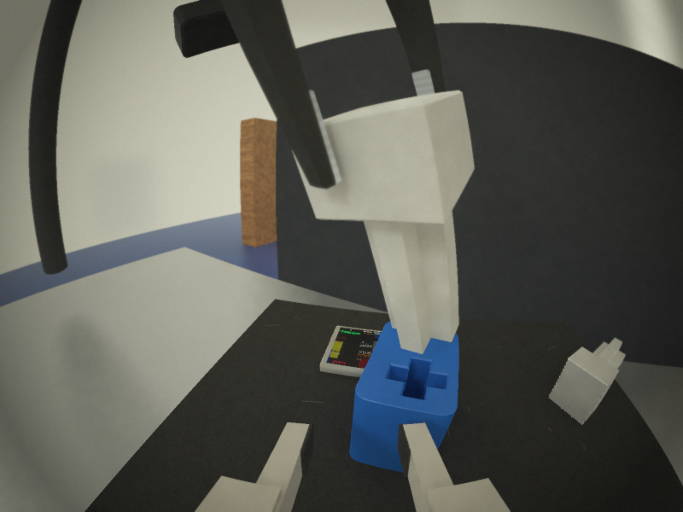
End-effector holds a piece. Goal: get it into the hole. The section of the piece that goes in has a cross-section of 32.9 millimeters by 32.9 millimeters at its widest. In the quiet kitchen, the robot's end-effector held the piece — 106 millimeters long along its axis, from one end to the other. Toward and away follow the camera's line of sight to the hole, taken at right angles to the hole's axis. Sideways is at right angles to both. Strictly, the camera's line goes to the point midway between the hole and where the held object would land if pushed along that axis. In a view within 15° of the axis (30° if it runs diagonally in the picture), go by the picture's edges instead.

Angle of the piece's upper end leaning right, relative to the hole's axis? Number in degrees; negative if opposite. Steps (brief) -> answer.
Tip at (425, 328)
50 mm back along its center line: (412, 246)
If it were straight, that would be at (440, 233)
The difference has a component of 23.8 px left
At about 2.3 px/mm, that's 23.8 / 2.3 = 10.3 mm
Its upper end leans asin(10.3 / 50) = 12° that way, so its tip points right
=> -12
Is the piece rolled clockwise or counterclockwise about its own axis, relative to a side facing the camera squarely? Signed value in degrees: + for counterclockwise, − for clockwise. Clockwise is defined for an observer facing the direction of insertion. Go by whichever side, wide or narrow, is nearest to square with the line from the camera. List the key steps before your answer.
Across its tip, its midline runs from (399, 322) to (453, 334)
Square to the camera, that would run from (396, 332) to (454, 323)
So it's rolled about 28° clockwise
=> -28
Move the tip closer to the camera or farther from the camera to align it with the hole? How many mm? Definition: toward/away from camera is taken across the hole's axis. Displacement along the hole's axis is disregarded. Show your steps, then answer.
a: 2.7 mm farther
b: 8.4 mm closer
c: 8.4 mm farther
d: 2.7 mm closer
Tip at (425, 328), hole at (418, 376)
Gap along the axis ≈ 31.0 mm
Pushed straight in, it lands at (415, 372)
Its miss has a component of 3.1 px farther from the camera
Scale that way ≈ 1.14 px/mm
Offset = 3.1 / 1.14 = 2.7 mm
=> d
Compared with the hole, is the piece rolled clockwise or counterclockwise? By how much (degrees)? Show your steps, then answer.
Across its tip, its midline runs from (399, 322) to (453, 334)
Matched to the hole, that would run from (396, 328) to (454, 327)
So it's rolled about 17° clockwise
=> 17° clockwise
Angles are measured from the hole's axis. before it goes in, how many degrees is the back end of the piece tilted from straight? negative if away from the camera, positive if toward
+19°
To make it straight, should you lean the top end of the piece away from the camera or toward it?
away
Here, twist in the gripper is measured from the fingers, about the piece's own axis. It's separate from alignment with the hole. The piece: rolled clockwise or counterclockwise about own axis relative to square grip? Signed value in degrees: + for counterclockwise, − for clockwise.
+18
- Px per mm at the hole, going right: 1.7
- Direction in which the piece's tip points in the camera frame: [0.28, 0.83, 0.47]
